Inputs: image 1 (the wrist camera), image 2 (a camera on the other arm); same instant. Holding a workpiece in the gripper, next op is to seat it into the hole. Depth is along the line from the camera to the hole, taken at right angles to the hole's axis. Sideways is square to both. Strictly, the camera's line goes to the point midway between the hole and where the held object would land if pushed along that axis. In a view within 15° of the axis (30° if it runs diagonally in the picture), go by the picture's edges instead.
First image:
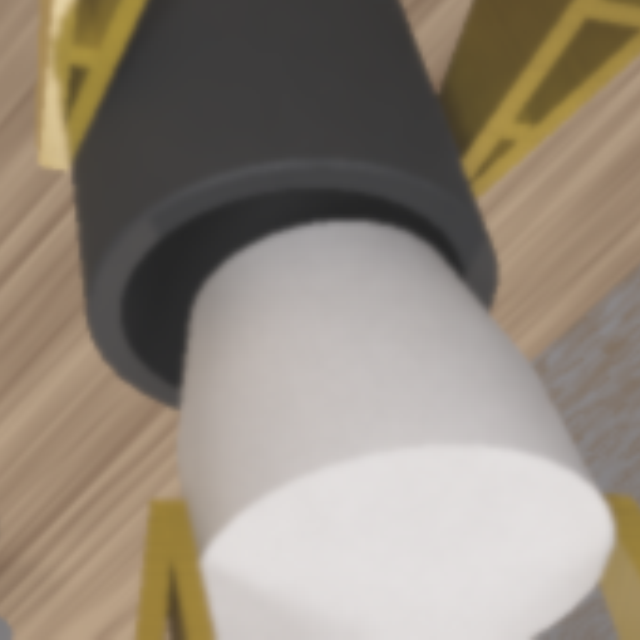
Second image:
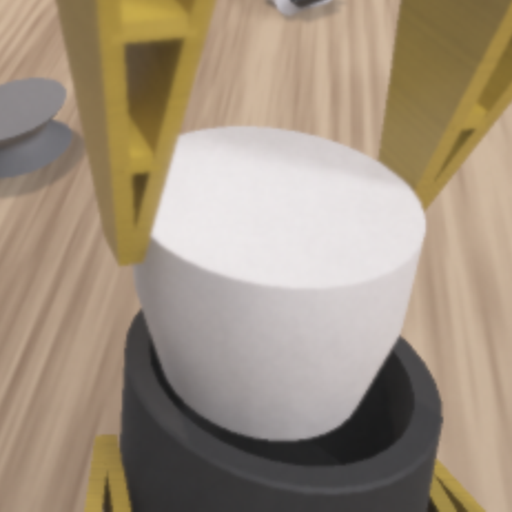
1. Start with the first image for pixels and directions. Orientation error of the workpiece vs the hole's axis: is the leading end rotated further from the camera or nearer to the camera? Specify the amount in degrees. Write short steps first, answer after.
If it were straight, the workpiece would be seen about 55° from end-on
It's seen about 55° from end-on
Its tail end leans 55 - 55 = 0°
=> 0 degrees
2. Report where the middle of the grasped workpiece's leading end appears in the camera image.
[321, 310]
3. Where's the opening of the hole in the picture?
[291, 304]
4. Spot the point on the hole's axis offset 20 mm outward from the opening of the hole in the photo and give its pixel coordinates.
[339, 507]
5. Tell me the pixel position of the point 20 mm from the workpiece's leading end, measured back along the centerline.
[384, 513]
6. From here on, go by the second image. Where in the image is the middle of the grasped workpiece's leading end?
[258, 362]
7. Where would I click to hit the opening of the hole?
[276, 363]
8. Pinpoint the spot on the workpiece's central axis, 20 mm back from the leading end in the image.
[266, 230]
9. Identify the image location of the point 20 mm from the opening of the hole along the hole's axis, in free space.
[291, 229]
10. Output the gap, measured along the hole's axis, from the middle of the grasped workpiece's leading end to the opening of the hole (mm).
0.7 mm
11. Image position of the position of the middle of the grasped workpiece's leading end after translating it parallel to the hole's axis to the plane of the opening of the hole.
[257, 366]
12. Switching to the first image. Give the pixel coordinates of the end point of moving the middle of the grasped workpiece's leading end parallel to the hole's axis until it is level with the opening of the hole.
[319, 304]
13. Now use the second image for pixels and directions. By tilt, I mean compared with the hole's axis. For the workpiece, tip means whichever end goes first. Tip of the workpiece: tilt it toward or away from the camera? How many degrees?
Toward, 2°
